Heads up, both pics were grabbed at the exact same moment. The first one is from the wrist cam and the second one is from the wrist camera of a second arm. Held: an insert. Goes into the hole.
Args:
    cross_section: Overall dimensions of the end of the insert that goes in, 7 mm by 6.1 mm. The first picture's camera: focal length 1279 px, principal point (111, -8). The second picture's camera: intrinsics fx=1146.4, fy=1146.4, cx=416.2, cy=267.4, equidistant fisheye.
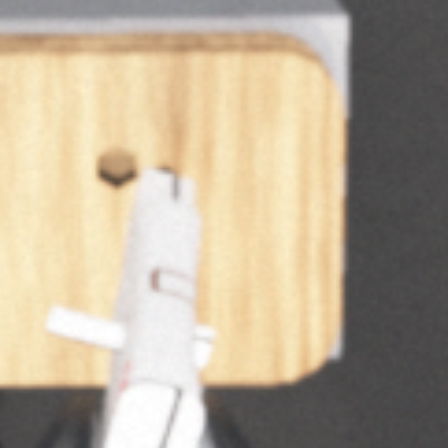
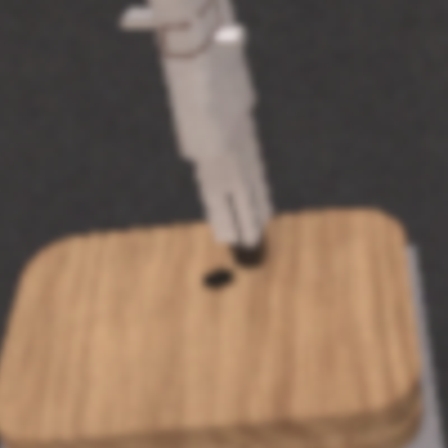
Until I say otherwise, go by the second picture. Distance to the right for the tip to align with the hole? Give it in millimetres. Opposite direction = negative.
-7

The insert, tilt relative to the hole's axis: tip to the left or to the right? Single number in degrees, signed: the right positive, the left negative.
3

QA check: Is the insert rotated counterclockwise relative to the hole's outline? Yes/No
No

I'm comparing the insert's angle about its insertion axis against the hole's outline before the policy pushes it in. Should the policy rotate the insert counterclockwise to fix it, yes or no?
Yes.

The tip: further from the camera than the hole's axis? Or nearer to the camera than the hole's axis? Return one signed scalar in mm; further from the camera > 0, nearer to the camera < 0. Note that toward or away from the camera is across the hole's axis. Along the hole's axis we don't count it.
-2

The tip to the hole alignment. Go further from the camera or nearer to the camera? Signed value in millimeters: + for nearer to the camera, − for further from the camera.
-2
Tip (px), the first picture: (162, 184)
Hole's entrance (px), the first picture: (117, 167)
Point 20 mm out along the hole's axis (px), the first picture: (115, 218)
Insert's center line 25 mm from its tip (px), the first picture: (157, 254)
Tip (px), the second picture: (251, 259)
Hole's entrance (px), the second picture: (219, 278)
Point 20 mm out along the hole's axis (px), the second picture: (201, 191)
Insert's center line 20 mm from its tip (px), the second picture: (229, 170)
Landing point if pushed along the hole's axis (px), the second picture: (255, 279)
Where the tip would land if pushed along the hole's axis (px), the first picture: (161, 173)

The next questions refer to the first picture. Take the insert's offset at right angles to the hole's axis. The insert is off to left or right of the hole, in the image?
Right

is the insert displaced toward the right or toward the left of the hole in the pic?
toward the right
